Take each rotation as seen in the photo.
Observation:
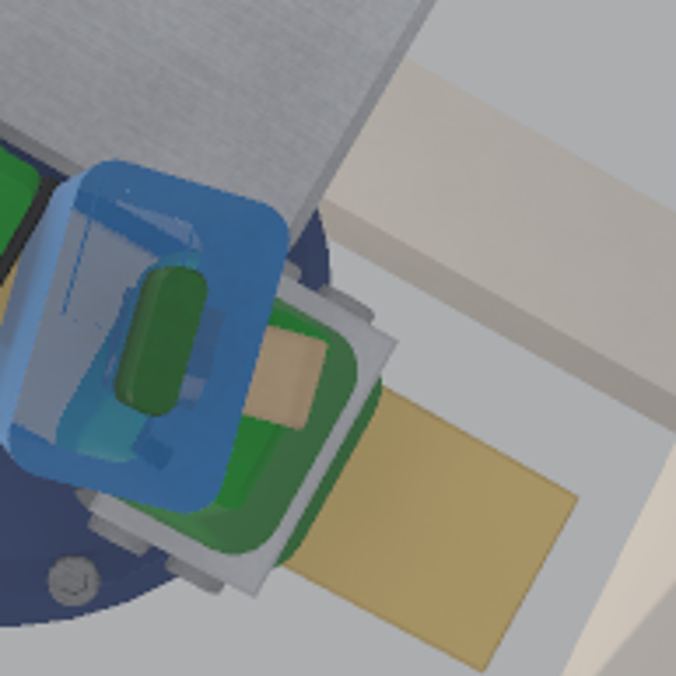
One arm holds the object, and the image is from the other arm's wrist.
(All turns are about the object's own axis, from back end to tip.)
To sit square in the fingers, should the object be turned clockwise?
yes
